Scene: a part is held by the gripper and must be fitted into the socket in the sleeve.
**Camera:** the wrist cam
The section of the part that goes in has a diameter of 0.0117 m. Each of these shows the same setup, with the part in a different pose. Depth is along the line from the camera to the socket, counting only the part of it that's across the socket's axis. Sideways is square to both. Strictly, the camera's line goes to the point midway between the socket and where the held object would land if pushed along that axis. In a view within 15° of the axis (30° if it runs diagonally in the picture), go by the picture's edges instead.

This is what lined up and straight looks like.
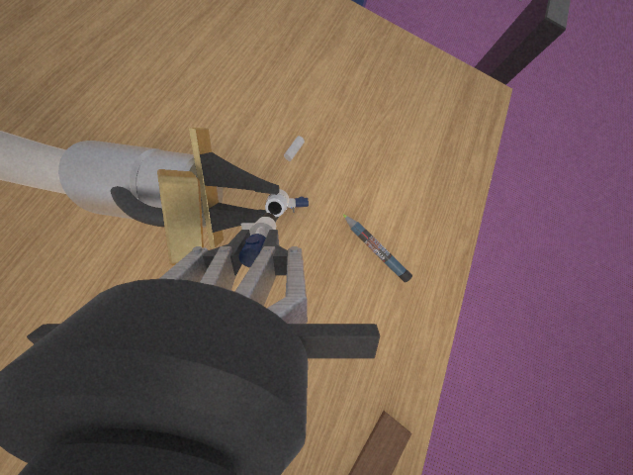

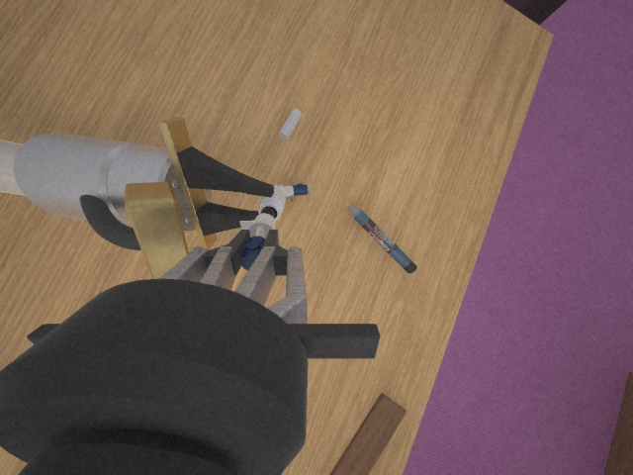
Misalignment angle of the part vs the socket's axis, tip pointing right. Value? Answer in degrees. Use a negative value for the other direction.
0

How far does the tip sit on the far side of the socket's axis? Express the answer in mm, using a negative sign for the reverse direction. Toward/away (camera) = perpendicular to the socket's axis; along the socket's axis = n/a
-2

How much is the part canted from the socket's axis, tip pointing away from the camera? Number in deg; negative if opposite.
1
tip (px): (268, 213)
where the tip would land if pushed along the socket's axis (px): (268, 211)

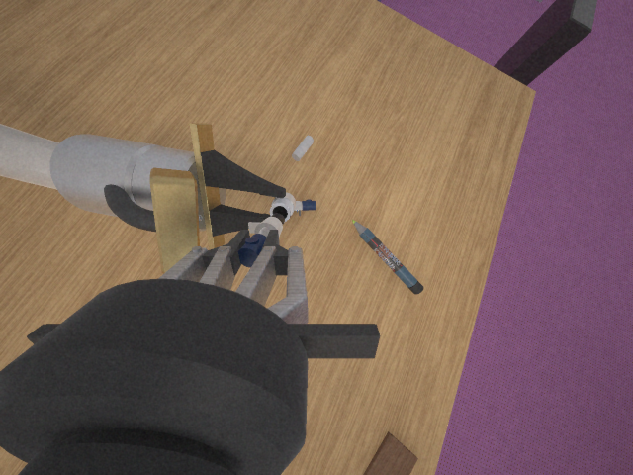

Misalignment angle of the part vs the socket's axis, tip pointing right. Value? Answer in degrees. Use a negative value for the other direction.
6

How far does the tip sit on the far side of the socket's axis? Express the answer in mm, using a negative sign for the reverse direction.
2

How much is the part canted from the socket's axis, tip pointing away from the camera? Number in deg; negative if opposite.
-3
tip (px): (278, 219)
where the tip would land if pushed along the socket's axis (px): (280, 215)

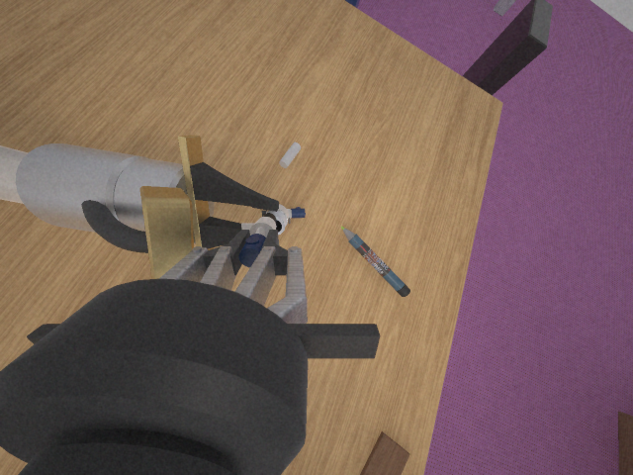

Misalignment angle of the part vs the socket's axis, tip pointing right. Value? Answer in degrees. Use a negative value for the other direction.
3

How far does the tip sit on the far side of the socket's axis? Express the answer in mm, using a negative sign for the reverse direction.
-6
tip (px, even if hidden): (269, 219)
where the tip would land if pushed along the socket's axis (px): (269, 218)

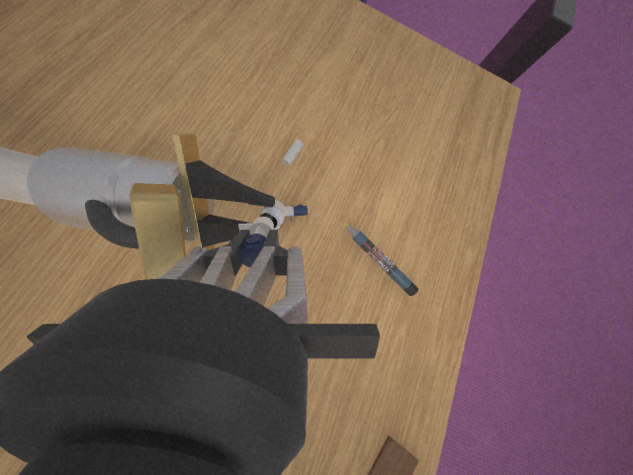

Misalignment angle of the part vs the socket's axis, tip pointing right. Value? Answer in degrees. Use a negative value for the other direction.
-3

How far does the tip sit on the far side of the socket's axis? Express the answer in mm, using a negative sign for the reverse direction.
-2
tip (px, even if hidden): (266, 219)
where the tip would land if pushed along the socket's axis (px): (266, 218)

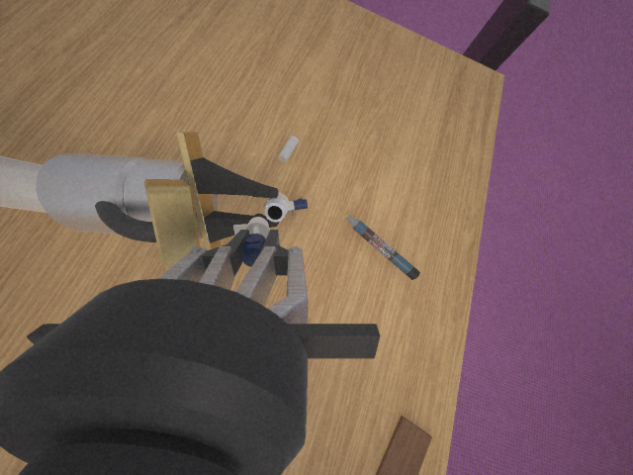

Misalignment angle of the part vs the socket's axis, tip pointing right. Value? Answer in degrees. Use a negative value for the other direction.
-6

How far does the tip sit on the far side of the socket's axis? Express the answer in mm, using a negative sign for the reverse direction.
6

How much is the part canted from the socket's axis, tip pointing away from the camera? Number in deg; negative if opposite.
4
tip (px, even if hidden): (259, 219)
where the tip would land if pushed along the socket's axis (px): (262, 214)

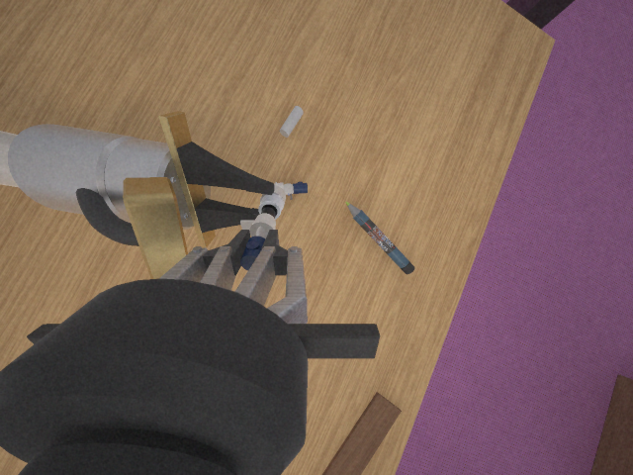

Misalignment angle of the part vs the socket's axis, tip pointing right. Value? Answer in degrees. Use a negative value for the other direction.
0

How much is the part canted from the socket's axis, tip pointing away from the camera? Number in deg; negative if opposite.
1
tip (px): (268, 213)
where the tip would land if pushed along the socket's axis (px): (269, 211)

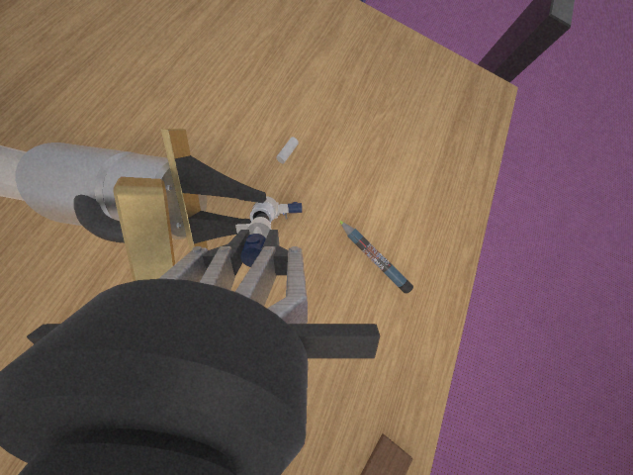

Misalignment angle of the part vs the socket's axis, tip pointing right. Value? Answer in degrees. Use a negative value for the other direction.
-5

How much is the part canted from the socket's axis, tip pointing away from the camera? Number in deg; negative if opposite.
4
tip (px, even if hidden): (262, 219)
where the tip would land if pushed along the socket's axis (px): (263, 218)
